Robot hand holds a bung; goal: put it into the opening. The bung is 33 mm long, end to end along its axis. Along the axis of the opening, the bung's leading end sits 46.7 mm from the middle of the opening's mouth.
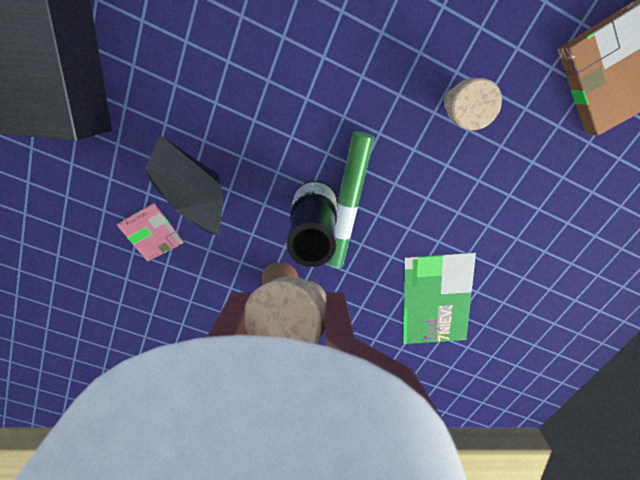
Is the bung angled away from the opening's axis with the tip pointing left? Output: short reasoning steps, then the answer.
Tip at (307,300)
30 mm back along its center line: (283,320)
If it were straight, that would be at (302,352)
The difference has a component of 22.0 px left
At about 2.96 px/mm, that's 22.0 / 2.96 = 7.4 mm
Its tail end leans asin(7.4 / 30) = 14° that way, so its tip points right
Final answer: no

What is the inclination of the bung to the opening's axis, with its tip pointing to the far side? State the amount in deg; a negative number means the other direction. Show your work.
Tip at (307,300)
30 mm back along its center line: (283,320)
If it were straight, that would be at (302,352)
The difference has a component of 24.7 px to the near side
At about 2.31 px/mm, that's 24.7 / 2.31 = 10.7 mm
Its tail end leans asin(10.7 / 30) = 21° that way, so its tip points to the far side
Final answer: +21

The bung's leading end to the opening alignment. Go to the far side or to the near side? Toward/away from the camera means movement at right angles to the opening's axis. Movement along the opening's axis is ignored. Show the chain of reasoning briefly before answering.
Tip at (307,300), opening at (311,245)
Gap along the axis ≈ 46.7 mm
Pushed straight in, it lands at (311,248)
Its miss has a component of 3.3 px to the far side
Scale that way ≈ 1.65 px/mm
Offset = 3.3 / 1.65 = 2.0 mm
Final answer: near side
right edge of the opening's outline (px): (330,247)
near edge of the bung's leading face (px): (310,280)
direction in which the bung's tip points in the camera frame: [0.22, -0.03, 0.98]
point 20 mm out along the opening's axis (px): (309,264)
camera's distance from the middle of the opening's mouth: 18.9 cm
